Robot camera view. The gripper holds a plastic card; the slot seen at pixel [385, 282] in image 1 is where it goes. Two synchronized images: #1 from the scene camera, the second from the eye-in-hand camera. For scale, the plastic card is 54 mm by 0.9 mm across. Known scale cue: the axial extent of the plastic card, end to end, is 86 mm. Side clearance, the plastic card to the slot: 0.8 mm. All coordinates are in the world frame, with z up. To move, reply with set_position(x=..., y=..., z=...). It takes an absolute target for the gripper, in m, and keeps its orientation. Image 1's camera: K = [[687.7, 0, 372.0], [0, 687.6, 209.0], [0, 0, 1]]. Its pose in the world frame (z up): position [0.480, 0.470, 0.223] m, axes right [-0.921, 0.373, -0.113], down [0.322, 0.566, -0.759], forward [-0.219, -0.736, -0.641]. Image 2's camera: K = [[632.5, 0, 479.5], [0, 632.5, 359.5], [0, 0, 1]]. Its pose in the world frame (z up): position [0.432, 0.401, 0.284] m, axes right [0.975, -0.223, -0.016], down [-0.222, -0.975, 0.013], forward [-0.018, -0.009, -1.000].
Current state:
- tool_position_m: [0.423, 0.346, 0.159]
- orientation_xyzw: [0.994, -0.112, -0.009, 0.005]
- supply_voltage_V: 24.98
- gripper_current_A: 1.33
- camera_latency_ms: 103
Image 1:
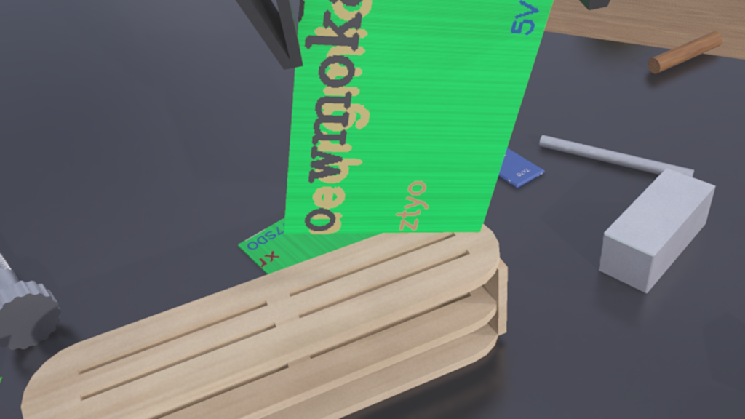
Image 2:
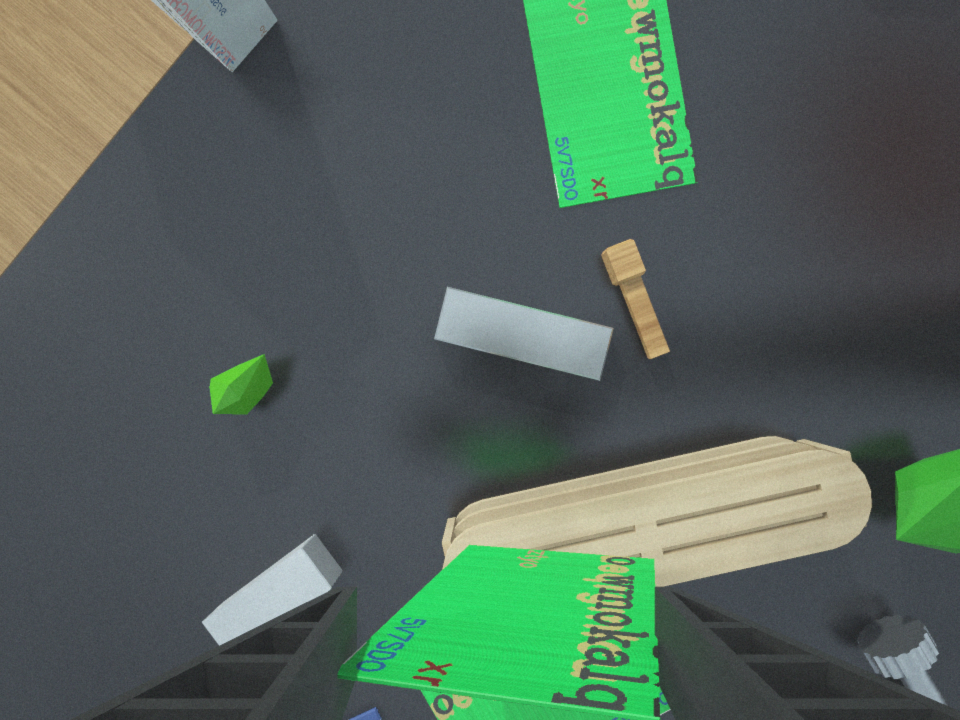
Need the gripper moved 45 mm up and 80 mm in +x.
set_position(x=0.503, y=0.346, z=0.204)

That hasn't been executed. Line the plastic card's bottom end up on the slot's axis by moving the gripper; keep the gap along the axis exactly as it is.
set_position(x=0.423, y=0.340, z=0.159)

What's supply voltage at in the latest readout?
24.98 V
